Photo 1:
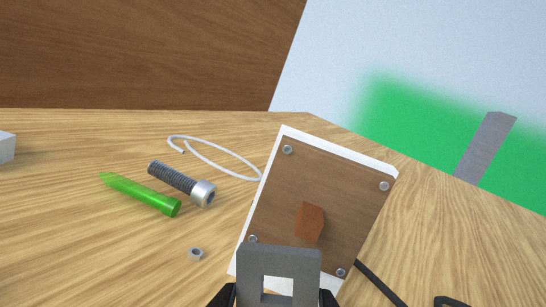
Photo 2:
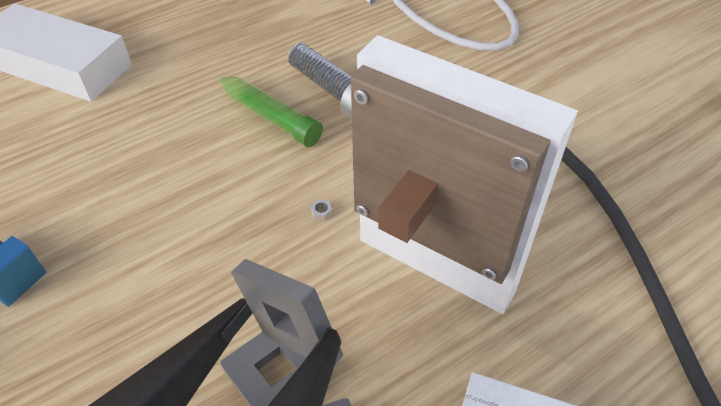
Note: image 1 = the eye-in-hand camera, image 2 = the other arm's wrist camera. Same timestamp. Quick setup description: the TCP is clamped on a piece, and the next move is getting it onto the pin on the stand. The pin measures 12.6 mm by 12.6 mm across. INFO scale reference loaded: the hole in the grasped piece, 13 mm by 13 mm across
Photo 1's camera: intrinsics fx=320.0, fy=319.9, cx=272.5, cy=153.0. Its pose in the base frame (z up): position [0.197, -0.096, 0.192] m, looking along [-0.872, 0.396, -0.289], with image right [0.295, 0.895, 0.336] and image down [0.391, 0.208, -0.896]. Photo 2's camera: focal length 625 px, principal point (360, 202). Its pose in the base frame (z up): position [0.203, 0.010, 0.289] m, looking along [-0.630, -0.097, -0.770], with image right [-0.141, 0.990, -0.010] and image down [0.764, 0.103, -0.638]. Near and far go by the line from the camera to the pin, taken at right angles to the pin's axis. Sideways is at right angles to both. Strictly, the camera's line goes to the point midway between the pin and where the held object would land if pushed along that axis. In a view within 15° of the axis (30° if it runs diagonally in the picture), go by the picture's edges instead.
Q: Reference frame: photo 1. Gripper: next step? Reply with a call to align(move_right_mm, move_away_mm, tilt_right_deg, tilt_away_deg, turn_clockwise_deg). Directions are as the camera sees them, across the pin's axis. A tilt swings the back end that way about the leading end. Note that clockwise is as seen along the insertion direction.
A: align(12.6, -0.7, 3, 3, 19)
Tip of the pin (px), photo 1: (308, 230)
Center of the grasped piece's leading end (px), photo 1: (278, 281)
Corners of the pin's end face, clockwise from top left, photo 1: (302, 216), (323, 224), (315, 243), (294, 235)
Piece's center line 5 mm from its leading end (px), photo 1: (277, 288)
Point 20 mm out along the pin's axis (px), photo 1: (308, 250)
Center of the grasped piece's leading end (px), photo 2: (294, 307)
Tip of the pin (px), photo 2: (392, 225)
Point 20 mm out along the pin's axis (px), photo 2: (363, 264)
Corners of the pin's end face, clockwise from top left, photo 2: (378, 207), (408, 222), (407, 243), (378, 228)
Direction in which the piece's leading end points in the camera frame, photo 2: [0.60, -0.60, 0.53]
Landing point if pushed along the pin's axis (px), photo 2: (365, 219)
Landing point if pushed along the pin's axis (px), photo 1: (286, 229)

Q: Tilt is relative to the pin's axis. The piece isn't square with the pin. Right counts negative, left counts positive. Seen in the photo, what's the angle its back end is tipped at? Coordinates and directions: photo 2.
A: 4°
